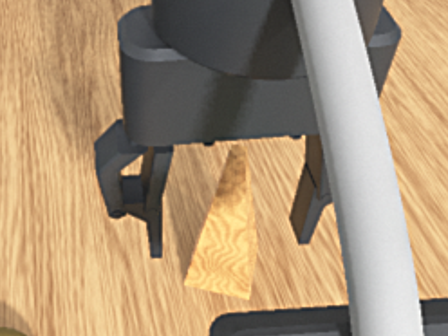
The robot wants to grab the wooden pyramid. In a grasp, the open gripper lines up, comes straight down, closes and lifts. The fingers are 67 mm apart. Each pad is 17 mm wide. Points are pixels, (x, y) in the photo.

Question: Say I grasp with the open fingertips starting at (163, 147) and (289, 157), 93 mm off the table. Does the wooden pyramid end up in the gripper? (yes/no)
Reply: yes
